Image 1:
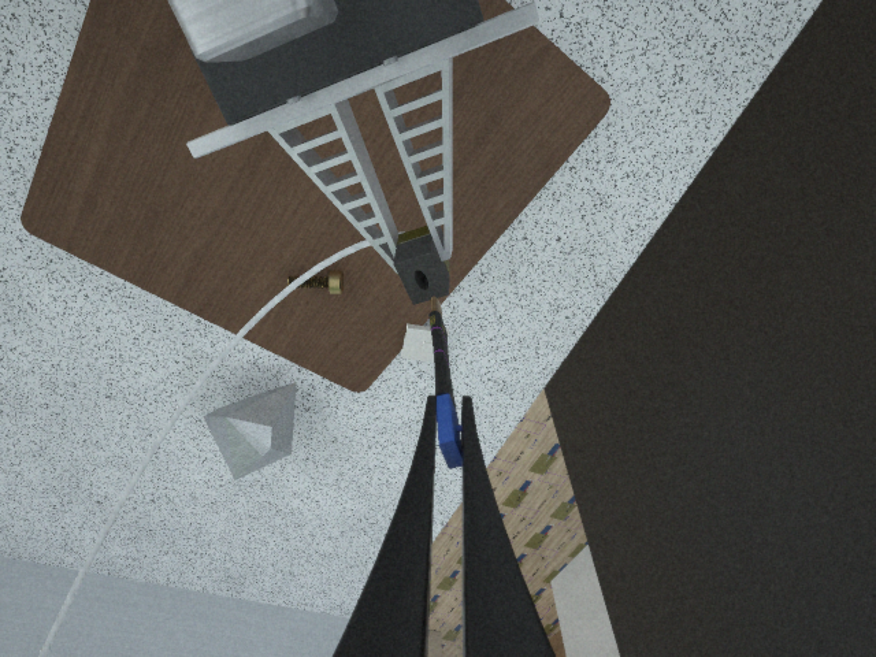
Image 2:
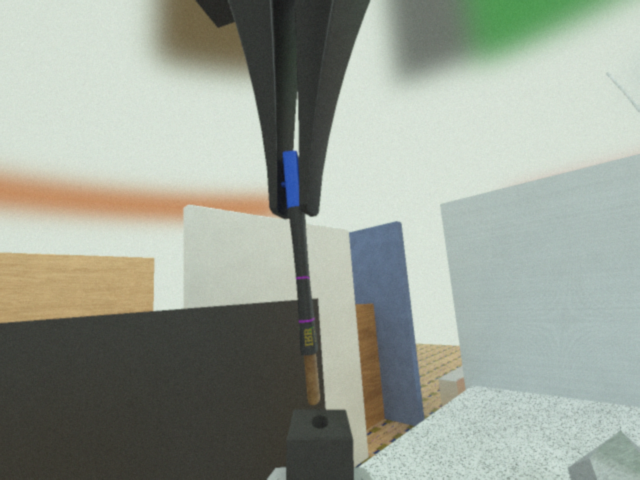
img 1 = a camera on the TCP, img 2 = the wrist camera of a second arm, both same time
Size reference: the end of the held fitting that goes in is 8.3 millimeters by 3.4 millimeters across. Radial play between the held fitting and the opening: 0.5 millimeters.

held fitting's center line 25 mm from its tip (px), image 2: (306, 311)
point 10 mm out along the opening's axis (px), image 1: (420, 295)
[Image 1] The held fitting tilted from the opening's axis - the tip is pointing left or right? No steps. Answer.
left
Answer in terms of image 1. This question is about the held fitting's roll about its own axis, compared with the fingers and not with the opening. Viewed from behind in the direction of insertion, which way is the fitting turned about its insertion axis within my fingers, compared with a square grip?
Anticlockwise
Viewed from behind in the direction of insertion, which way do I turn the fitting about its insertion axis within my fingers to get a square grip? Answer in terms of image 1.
Clockwise
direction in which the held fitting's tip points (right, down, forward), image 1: [-0.06, -0.56, 0.82]
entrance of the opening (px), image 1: (421, 280)
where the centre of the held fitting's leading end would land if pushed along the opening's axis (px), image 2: (314, 407)
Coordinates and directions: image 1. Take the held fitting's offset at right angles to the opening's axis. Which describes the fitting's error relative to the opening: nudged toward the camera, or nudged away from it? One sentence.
It's nudged away from the camera.
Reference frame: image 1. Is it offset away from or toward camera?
Away
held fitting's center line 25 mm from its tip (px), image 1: (440, 344)
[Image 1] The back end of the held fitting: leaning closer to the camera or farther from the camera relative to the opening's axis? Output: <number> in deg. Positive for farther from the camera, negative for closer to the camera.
-3
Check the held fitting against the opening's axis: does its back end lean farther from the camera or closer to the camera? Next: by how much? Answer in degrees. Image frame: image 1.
3° closer
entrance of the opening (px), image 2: (319, 421)
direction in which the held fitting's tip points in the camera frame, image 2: [0.10, 0.98, -0.17]
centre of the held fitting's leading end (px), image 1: (436, 304)
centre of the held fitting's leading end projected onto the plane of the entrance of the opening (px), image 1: (436, 301)
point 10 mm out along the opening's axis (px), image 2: (319, 379)
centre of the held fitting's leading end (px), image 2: (314, 400)
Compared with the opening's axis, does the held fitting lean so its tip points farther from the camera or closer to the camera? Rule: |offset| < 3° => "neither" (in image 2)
neither
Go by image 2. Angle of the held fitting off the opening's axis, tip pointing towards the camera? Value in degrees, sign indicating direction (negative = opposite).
-1
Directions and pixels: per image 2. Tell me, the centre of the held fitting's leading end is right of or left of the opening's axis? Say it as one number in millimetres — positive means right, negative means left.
-1.6
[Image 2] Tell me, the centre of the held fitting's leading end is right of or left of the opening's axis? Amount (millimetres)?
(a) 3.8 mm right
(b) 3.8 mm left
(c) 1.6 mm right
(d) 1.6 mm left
d
